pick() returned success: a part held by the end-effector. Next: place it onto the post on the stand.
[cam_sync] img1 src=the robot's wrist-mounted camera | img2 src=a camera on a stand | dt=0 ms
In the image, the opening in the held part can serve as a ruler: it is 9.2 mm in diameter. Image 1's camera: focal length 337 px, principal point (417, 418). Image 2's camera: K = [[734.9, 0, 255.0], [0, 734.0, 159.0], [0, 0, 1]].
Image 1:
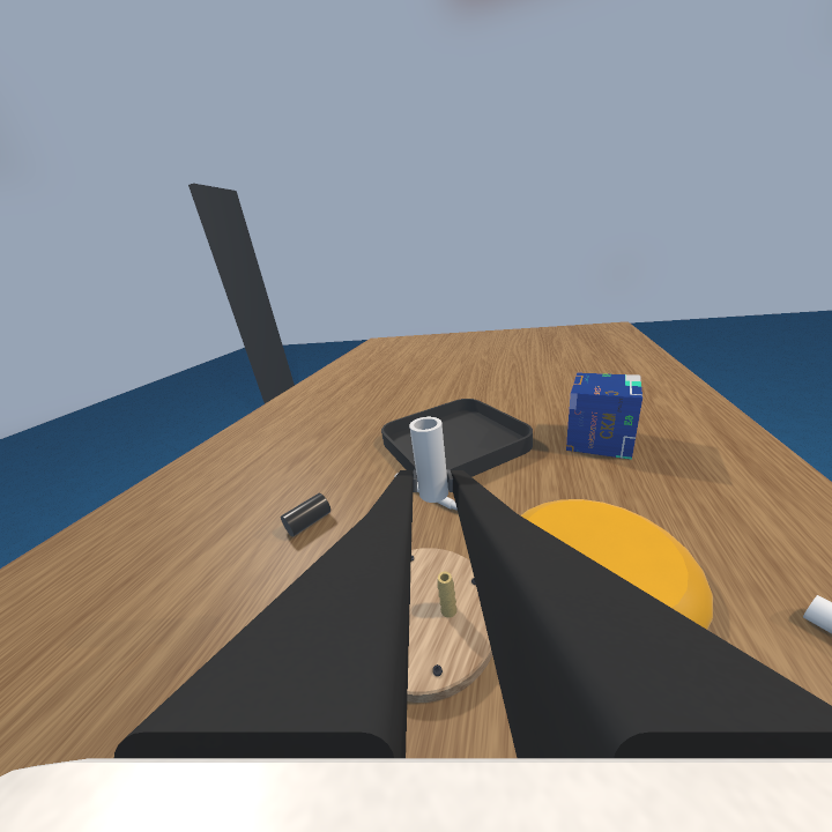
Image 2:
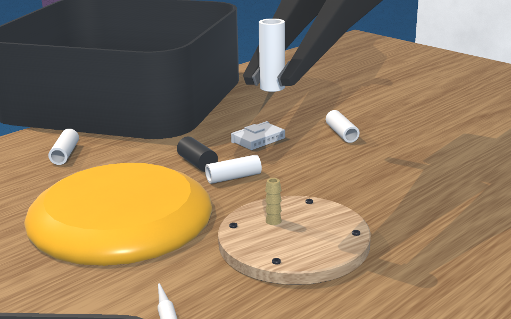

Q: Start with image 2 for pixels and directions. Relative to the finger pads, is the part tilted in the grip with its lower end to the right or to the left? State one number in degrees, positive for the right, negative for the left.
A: -7
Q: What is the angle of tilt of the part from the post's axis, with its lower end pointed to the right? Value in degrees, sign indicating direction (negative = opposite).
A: 0
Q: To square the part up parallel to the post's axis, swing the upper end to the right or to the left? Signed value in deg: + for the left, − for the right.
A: 0
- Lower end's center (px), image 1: (433, 493)
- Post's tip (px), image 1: (444, 577)
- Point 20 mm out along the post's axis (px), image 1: (440, 548)
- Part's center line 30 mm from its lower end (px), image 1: (426, 432)
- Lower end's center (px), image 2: (272, 87)
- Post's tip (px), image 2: (273, 180)
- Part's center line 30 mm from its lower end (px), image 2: (271, 29)
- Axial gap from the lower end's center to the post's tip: 5.25 cm
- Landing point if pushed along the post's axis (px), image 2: (273, 180)
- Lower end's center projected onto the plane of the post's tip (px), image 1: (444, 577)
